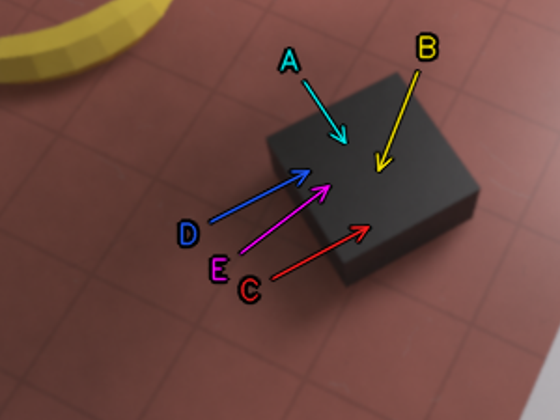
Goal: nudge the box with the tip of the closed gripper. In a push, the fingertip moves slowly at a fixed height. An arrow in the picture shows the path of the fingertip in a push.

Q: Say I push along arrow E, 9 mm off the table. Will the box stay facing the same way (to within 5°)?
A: No.
